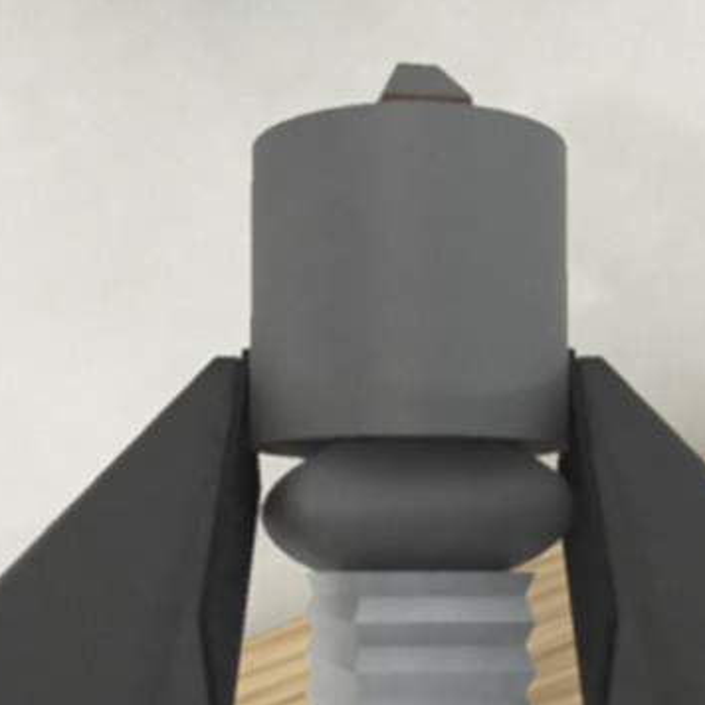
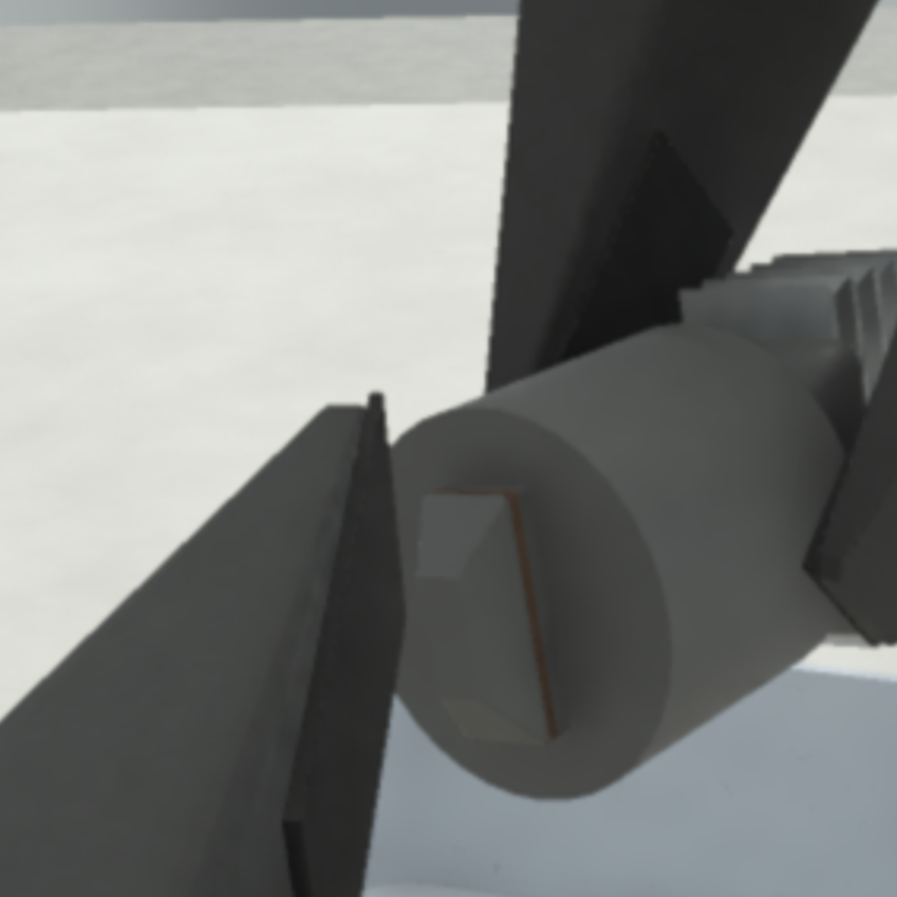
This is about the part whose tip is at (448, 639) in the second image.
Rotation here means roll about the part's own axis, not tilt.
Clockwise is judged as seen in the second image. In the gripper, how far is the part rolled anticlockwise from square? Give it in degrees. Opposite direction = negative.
11.1

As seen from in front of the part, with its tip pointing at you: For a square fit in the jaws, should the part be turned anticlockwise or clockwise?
clockwise

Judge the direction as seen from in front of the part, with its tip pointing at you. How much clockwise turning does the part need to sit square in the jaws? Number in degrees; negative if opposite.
11.1

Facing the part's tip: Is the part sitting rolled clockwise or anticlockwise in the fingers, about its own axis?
anticlockwise
